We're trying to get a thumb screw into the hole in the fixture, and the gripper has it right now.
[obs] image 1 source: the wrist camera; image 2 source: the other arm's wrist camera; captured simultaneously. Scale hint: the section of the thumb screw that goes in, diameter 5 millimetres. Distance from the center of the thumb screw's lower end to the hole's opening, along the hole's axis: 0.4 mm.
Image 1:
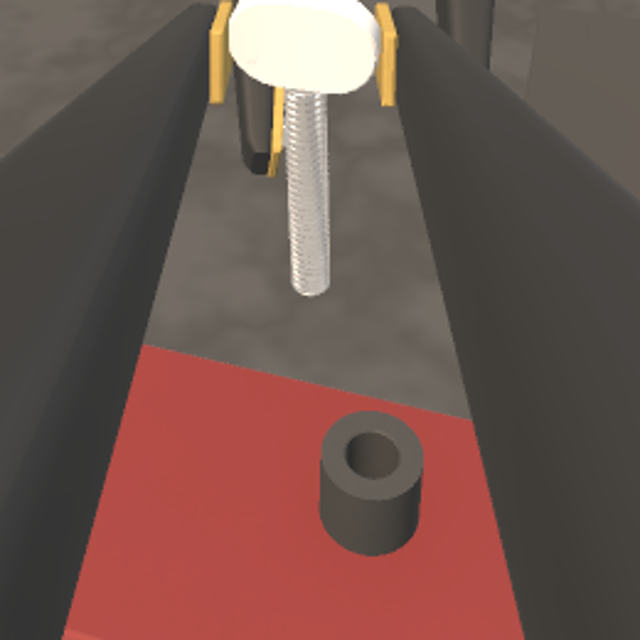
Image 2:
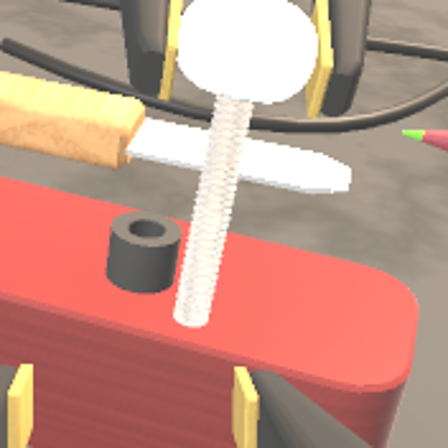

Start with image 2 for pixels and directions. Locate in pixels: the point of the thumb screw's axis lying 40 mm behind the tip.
(248, 31)

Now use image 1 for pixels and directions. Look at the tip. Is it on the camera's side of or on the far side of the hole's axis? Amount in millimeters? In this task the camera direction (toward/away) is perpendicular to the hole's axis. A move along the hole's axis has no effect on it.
far side, 24.4 mm

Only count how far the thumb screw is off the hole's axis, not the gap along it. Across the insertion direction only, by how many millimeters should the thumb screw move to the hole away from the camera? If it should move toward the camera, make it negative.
-24.4 mm

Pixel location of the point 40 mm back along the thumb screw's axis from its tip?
(303, 28)

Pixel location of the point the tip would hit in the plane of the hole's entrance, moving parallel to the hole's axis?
(310, 284)

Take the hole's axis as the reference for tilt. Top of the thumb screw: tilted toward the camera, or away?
Toward

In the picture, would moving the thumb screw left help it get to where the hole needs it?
No

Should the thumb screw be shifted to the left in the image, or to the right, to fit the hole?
It should be shifted to the right.

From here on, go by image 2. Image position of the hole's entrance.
(146, 228)

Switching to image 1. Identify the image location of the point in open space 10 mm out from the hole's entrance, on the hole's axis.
(376, 386)

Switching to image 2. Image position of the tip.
(190, 319)

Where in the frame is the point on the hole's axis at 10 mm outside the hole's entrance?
(154, 171)

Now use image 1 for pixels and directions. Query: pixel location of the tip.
(310, 282)

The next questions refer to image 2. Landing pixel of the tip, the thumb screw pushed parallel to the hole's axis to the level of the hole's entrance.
(189, 321)

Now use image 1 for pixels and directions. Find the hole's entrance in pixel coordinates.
(372, 453)

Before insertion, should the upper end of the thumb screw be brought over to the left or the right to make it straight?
right

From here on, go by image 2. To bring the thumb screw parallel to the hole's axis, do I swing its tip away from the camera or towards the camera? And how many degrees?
away, 5°

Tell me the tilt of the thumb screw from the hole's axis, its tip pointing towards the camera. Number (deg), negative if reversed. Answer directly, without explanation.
5
